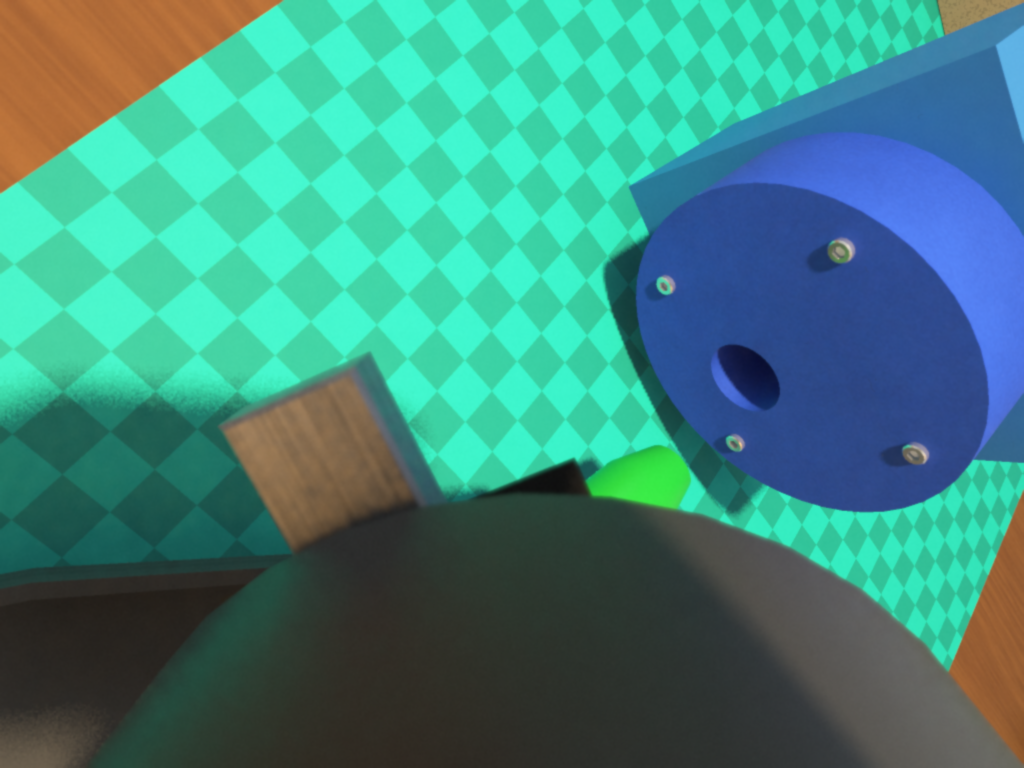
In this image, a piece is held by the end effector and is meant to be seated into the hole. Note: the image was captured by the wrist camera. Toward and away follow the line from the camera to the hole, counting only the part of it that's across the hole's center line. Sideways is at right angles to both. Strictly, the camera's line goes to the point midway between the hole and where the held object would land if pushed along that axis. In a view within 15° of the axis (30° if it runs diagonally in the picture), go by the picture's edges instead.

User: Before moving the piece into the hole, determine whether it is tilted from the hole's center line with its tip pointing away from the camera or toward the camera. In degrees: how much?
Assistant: 2.1 degrees away
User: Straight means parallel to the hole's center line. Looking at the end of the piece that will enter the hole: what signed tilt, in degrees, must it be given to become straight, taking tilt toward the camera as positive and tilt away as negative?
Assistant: 2.1°
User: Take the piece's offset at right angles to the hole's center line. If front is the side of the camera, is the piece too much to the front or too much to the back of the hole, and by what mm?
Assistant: Too much to the back, 2.7 mm.
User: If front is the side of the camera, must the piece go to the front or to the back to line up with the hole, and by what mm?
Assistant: To the front, 2.7 mm.
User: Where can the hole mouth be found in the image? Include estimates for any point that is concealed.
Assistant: [744, 378]
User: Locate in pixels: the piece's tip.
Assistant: [668, 468]
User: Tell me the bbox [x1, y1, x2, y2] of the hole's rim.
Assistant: [711, 344, 780, 411]
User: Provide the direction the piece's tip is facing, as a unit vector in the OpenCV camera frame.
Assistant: [0.73, -0.48, 0.50]
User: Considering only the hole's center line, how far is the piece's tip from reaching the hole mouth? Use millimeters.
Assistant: 27.7 mm
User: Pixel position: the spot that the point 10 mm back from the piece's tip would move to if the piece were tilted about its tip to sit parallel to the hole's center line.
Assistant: [635, 498]
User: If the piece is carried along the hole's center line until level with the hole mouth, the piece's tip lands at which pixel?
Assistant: [748, 394]
